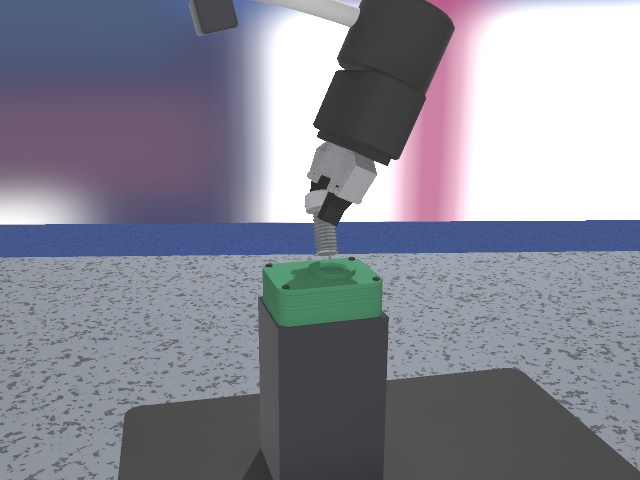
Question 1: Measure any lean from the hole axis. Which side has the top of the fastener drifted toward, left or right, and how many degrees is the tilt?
Left, 6°
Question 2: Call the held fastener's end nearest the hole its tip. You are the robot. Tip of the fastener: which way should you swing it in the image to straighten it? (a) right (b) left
b
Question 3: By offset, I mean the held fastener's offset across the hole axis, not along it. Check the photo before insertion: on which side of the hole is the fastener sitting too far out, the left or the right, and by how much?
The left, 3.5 mm
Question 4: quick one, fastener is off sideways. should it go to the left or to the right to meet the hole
to the right
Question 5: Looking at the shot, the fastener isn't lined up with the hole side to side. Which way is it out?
Left
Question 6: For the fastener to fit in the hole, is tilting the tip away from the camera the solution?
Yes
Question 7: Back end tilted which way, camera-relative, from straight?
Away from the camera.
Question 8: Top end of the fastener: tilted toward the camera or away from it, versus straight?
Away
